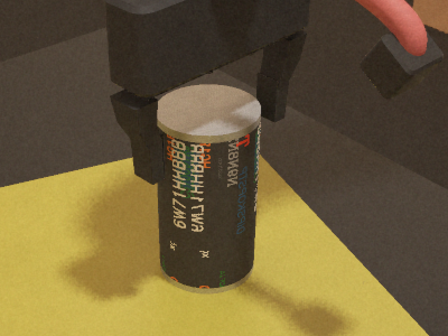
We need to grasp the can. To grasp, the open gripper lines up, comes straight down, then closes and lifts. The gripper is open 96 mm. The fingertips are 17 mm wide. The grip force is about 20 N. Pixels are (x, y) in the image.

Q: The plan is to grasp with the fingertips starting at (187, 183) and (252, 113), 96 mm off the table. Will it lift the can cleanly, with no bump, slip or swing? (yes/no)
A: yes
